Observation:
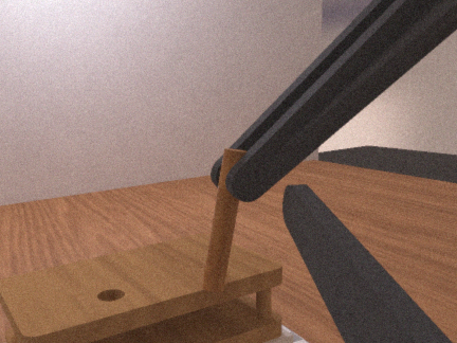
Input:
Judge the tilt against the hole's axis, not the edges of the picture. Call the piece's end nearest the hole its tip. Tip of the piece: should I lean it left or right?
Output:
Right.
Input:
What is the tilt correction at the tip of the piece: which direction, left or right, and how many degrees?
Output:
Right, 11°
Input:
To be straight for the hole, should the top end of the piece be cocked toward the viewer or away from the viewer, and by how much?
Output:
Toward the viewer, 2°
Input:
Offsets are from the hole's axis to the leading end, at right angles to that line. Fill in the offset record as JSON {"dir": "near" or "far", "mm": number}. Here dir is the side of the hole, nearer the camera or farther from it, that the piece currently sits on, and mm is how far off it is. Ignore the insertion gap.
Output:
{"dir": "near", "mm": 1.3}
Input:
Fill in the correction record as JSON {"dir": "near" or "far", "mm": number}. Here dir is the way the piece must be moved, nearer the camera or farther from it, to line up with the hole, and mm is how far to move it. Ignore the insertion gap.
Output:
{"dir": "far", "mm": 1.3}
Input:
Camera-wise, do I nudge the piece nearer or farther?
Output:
farther
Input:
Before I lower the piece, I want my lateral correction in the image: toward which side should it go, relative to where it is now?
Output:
The left.
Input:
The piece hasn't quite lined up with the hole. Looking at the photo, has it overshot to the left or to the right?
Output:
It has overshot to the right.
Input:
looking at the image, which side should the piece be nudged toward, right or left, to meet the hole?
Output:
left
